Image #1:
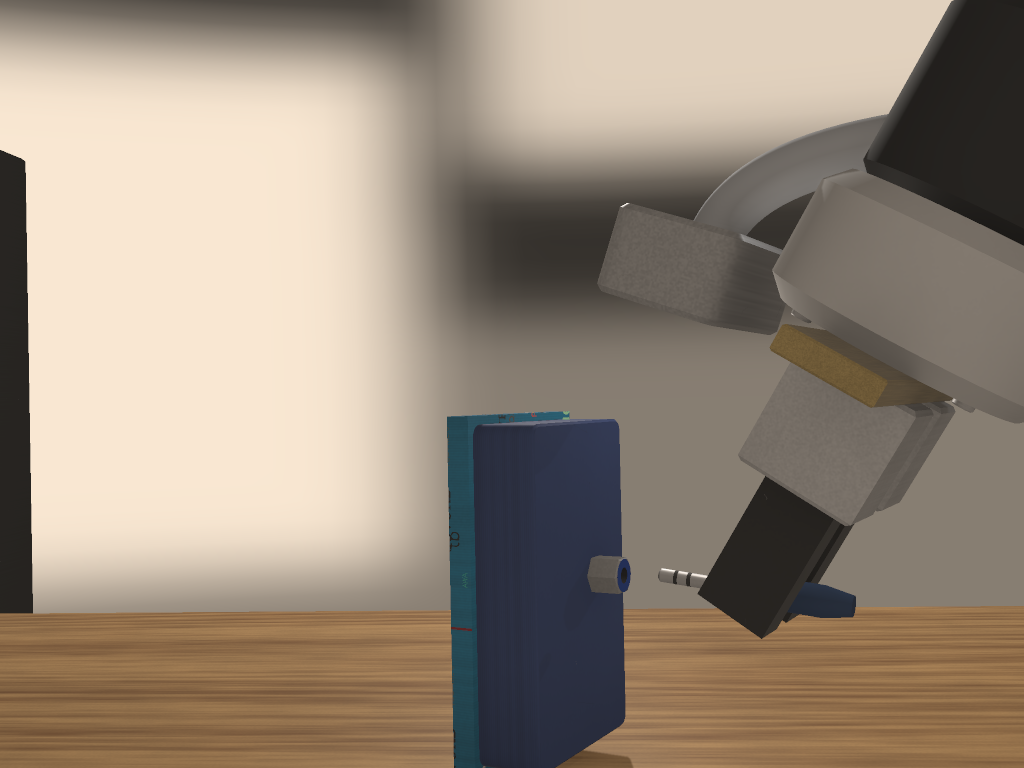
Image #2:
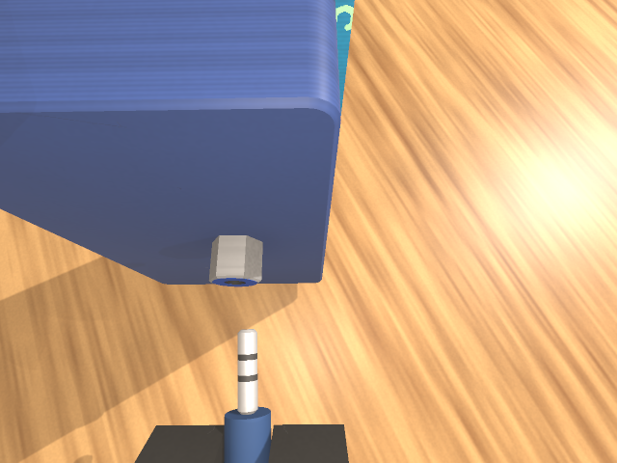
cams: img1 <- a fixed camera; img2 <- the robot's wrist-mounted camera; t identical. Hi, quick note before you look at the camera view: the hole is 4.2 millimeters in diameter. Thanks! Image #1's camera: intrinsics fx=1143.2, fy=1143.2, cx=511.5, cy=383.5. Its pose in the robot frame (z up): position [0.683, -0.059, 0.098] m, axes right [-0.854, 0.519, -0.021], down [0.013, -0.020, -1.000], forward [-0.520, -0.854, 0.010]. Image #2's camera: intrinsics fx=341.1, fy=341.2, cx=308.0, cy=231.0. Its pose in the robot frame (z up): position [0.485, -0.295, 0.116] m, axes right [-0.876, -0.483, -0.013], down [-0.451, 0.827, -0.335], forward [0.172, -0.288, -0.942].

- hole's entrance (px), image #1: [623, 575]
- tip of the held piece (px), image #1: [659, 574]
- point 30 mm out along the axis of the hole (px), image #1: [735, 582]
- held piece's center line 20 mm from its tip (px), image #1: [735, 587]
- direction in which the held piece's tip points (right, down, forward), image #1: [-0.89, -0.08, 0.46]
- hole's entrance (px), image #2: [235, 282]
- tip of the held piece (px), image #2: [247, 329]
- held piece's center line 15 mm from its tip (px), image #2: [247, 419]
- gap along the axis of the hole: 8.8 mm
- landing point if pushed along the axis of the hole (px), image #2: [249, 282]
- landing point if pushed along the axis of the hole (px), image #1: [628, 572]
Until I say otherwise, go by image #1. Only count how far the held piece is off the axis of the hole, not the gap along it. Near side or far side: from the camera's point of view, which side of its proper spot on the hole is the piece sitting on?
Far side
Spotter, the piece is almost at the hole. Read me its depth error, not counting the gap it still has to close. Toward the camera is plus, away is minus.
-2.8 mm
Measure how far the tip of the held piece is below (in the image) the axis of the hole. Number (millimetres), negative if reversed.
-0.8
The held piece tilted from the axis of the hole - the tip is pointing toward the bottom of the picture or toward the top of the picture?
up
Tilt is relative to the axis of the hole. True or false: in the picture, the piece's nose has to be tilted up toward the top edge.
False
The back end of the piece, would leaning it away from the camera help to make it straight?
No
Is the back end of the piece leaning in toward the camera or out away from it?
away
